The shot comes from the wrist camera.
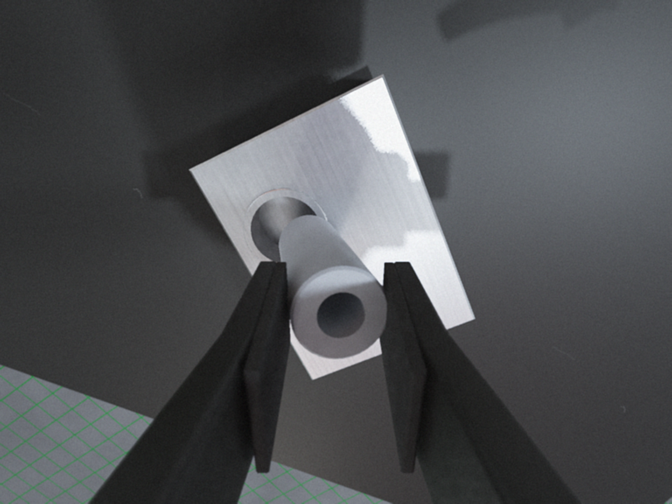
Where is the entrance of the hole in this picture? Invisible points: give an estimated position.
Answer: [285, 231]
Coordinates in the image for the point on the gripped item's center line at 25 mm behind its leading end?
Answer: [317, 263]
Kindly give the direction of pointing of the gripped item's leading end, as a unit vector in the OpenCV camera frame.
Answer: [-0.17, -0.27, 0.95]
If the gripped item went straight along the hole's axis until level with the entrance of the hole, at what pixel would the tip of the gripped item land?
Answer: [309, 242]
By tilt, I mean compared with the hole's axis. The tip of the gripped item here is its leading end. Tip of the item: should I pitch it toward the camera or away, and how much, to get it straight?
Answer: Toward, 8°
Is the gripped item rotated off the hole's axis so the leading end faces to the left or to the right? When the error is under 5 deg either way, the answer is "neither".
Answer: Left
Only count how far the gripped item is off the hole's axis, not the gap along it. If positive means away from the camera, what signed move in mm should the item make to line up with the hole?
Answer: -2 mm
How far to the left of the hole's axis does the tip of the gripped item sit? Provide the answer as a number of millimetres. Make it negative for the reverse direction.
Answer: -10
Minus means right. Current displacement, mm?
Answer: -10 mm
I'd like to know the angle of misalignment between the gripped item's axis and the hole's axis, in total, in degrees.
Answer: 11 deg
